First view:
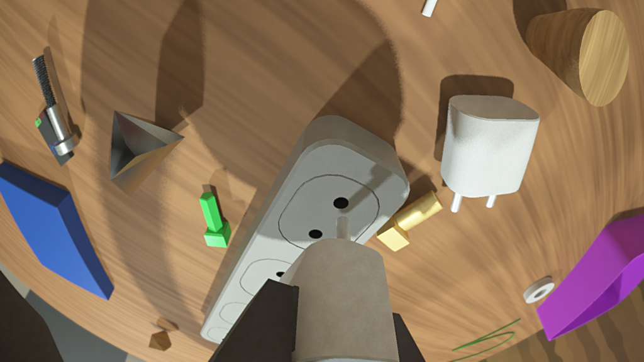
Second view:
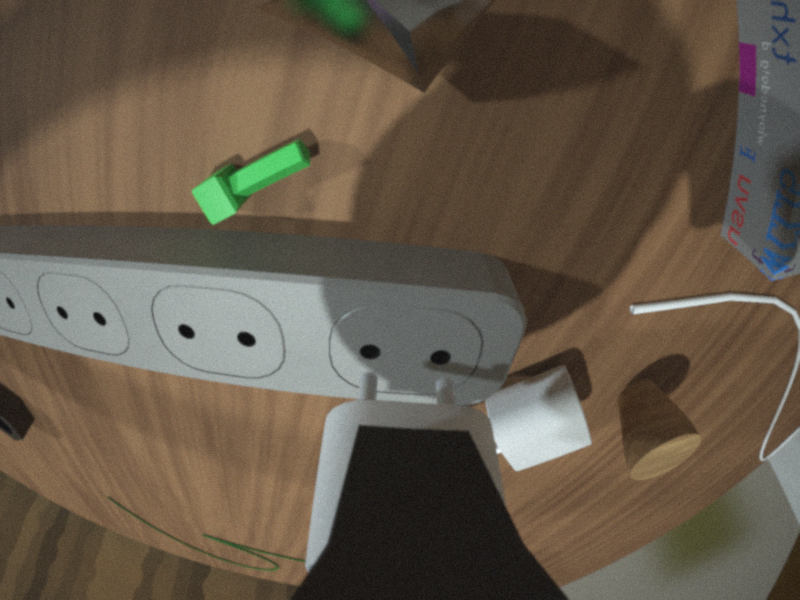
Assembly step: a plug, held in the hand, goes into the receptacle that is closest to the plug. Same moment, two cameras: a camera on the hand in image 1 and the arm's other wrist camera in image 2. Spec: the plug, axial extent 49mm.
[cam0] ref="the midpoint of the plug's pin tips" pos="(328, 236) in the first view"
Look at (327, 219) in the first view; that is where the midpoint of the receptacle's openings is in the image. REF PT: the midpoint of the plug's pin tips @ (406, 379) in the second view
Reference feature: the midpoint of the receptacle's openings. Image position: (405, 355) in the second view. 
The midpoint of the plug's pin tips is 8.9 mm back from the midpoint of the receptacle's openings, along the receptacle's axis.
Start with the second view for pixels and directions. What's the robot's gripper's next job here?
It's lined up and straight, so slide it straight in.
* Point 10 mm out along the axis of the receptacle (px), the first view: (327, 239)
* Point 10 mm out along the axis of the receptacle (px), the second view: (406, 383)
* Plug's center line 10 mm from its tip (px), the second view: (407, 411)
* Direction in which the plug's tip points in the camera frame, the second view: [0.00, -0.59, 0.81]
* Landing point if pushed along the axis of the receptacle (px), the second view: (406, 355)
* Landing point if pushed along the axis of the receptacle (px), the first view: (327, 219)
